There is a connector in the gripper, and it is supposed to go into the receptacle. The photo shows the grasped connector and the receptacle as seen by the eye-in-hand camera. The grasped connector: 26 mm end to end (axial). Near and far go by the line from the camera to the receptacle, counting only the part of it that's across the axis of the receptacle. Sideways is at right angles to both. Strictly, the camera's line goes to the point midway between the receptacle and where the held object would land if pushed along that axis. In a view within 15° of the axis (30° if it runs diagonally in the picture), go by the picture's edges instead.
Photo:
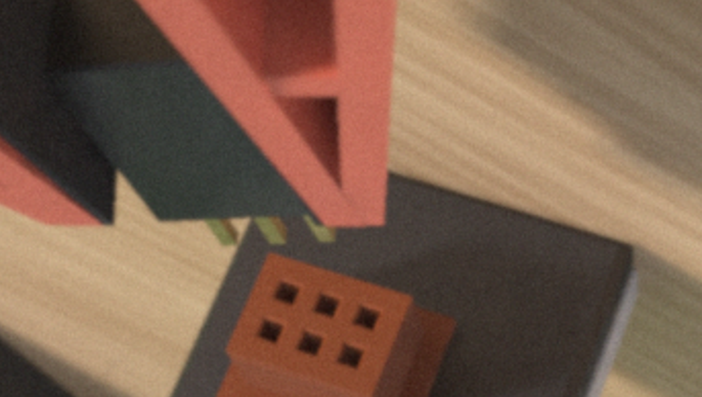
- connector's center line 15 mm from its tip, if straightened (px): (232, 111)

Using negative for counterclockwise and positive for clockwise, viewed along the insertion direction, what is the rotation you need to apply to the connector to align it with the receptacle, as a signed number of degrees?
+18.3°

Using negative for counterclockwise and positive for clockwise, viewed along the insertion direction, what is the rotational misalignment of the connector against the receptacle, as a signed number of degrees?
-18.3°
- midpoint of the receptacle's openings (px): (319, 323)

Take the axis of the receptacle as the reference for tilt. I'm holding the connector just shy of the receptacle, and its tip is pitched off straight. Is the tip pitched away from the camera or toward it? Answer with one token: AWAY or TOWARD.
TOWARD

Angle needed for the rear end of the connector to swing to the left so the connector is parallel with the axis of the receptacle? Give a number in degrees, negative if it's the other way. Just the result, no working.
-4.4

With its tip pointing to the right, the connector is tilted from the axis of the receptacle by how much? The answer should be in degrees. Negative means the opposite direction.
4.4
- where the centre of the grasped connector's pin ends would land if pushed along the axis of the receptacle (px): (330, 320)
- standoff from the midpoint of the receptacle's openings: 19.9 mm
